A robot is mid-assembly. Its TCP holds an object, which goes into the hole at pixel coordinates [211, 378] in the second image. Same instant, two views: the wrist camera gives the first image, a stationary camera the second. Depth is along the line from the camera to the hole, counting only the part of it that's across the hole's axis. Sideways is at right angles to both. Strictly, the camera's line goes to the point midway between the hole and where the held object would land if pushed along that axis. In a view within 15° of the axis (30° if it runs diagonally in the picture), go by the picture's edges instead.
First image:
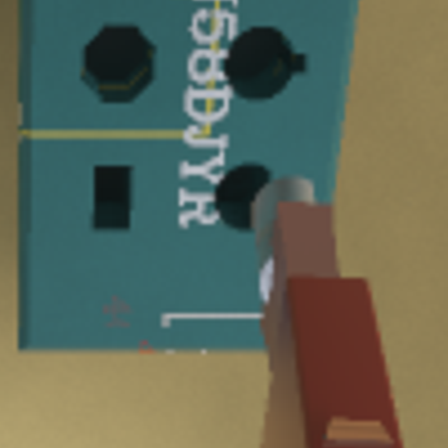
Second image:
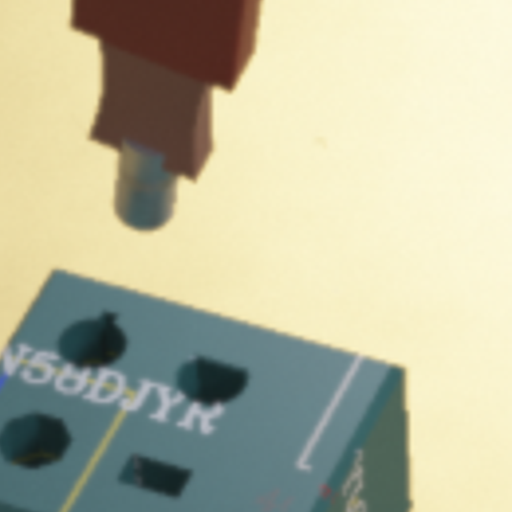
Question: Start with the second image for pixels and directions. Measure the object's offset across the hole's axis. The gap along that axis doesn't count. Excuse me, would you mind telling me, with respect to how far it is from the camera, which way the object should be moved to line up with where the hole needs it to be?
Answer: Nearer the camera
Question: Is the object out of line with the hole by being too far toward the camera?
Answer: No
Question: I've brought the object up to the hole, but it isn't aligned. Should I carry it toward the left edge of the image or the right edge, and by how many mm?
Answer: The right edge, 6.7 mm
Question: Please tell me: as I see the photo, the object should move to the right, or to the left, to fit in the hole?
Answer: To the right
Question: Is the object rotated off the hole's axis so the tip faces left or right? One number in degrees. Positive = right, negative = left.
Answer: -7
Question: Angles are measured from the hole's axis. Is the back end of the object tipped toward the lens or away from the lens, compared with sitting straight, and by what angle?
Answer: Toward the lens, 9°
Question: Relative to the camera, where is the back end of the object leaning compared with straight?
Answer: Toward the camera
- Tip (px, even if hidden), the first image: [287, 207]
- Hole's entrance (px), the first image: [246, 198]
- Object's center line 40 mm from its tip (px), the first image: [314, 402]
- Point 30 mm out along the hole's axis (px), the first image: [284, 269]
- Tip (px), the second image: [143, 208]
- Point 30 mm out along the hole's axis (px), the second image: [197, 220]
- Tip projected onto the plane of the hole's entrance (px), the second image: [159, 366]
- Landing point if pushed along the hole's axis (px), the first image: [248, 143]
